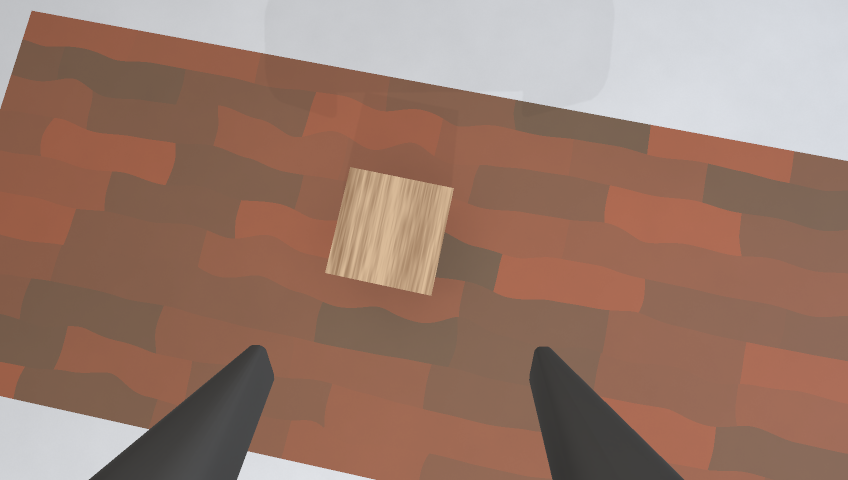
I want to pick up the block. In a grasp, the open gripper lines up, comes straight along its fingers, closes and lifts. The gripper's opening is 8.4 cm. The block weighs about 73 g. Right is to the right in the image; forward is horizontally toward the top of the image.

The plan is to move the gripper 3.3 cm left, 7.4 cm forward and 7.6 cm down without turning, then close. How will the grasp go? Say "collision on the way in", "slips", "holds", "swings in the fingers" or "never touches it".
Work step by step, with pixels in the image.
Open fingertips: (268, 191) and (428, 190)
Their height above the table: 3.0 cm
Way in: a finger hits the block at (431, 230).
Answer: collision on the way in

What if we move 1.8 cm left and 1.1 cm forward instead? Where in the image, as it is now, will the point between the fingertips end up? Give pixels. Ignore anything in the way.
(343, 328)

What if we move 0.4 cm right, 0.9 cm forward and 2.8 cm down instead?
(416, 326)
